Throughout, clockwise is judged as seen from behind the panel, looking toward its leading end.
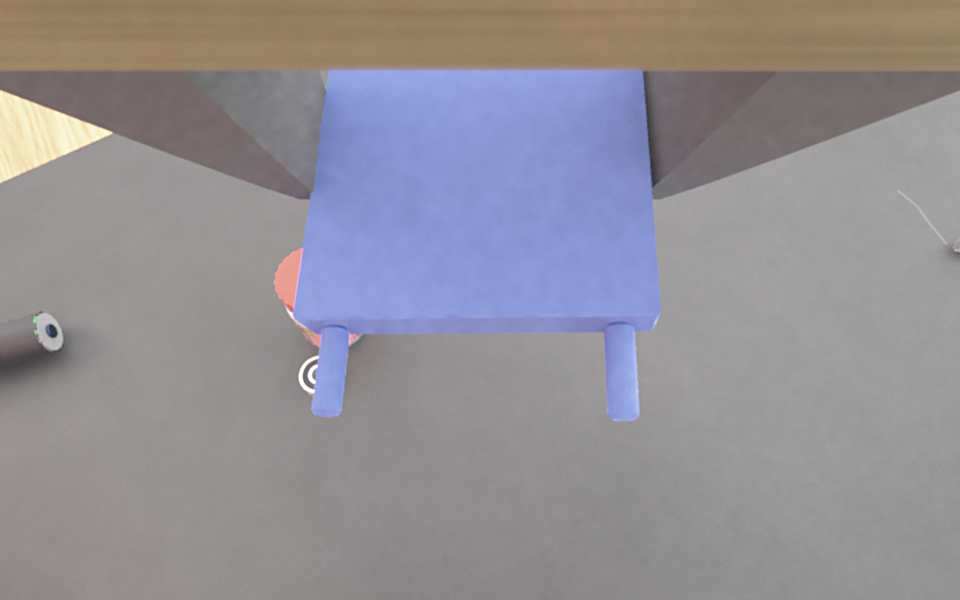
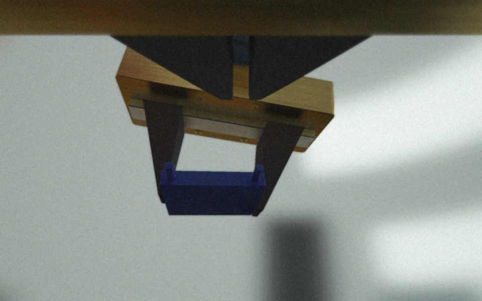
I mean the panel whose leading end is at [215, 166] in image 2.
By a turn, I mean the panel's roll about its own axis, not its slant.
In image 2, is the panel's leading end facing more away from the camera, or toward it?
Toward

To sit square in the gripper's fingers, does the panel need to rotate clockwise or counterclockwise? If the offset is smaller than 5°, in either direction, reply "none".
Counterclockwise

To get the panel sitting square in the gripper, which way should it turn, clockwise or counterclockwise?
Counterclockwise
